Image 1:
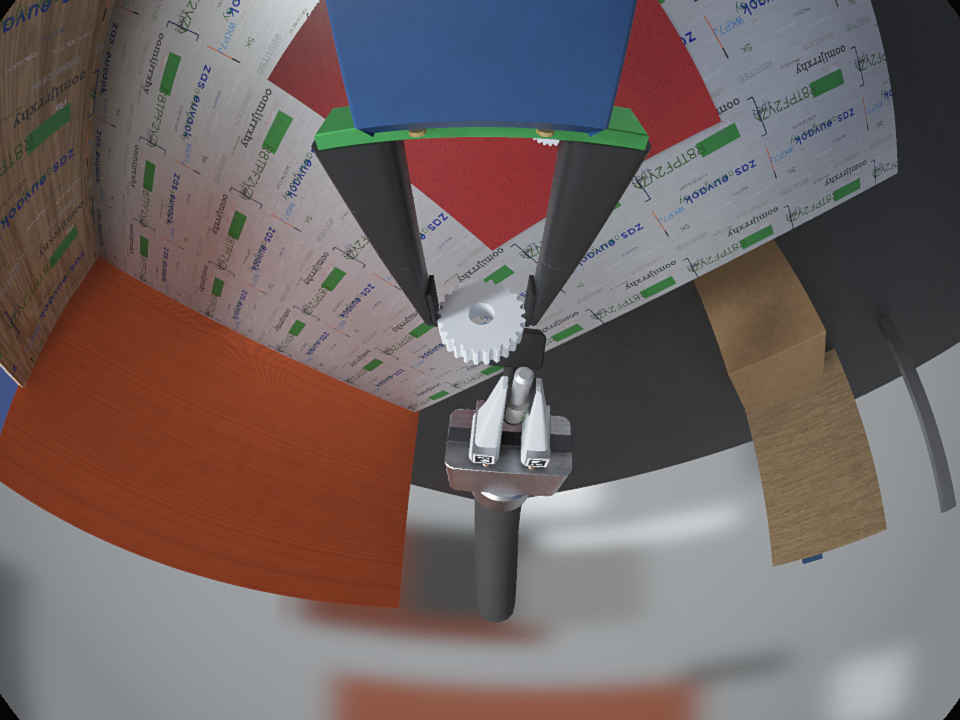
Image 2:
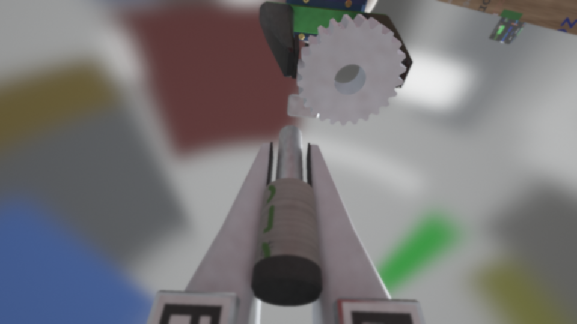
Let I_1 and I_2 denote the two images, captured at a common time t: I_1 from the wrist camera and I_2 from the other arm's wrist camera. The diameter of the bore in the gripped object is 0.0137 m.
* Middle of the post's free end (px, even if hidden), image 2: (290, 132)
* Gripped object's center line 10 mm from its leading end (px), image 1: (481, 317)
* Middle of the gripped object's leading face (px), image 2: (349, 80)
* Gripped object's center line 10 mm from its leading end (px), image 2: (346, 72)
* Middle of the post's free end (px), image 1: (524, 374)
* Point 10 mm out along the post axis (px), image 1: (526, 366)
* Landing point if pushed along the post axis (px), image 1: (481, 332)

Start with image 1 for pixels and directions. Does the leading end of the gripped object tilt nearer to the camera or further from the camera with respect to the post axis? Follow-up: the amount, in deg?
0 degrees
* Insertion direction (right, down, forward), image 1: [0.00, 0.44, 0.90]
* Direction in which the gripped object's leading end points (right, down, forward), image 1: [0.00, 0.44, 0.90]

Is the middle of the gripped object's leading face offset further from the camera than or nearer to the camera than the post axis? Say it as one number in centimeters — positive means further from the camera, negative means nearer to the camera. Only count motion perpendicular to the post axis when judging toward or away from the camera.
2.2
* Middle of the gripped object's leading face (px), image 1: (481, 326)
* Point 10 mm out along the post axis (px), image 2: (290, 121)
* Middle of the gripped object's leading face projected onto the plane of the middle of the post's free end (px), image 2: (352, 86)

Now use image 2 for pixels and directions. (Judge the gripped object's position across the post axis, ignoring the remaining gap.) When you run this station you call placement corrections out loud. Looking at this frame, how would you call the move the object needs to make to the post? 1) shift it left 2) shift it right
1

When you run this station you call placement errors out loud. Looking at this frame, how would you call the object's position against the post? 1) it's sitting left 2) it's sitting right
2

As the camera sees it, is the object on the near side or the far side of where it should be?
the near side
